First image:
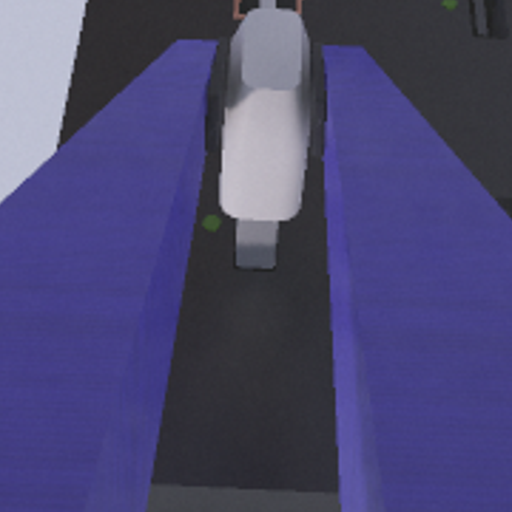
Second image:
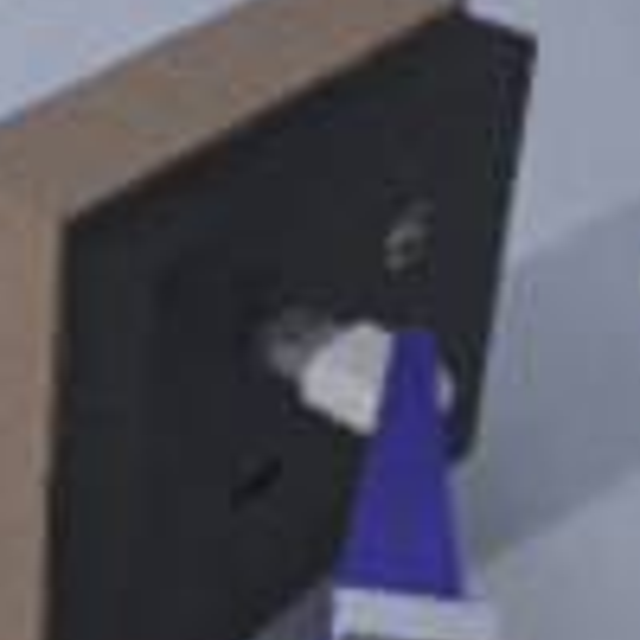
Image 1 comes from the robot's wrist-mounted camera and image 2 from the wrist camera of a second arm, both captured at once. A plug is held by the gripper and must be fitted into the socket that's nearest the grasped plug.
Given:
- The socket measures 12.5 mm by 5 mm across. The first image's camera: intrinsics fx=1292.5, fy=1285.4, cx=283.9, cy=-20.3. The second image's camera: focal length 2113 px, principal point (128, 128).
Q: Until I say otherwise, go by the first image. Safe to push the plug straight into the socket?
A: Yes. It's lined up and straight, so push it straight in.
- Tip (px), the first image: (256, 225)
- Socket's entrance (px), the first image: (256, 226)
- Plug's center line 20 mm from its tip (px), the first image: (266, 113)
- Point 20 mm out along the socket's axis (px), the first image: (263, 113)
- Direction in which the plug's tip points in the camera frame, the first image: [-0.07, 0.73, 0.68]
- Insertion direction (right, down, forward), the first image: [-0.05, 0.74, 0.68]
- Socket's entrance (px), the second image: (271, 328)
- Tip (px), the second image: (272, 329)
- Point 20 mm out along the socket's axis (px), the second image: (376, 378)
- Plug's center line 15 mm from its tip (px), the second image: (349, 368)
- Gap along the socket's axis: 0.2 mm
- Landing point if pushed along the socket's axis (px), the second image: (271, 328)
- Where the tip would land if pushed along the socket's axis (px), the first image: (256, 226)
